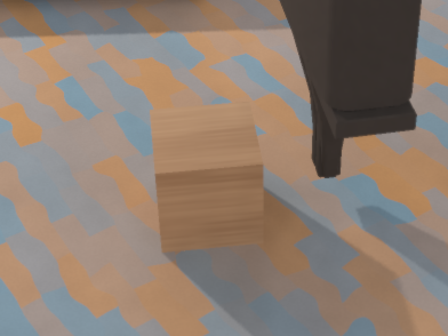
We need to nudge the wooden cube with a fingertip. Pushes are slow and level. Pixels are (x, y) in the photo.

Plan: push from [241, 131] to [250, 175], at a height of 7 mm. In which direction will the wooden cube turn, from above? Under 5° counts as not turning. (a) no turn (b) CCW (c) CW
c
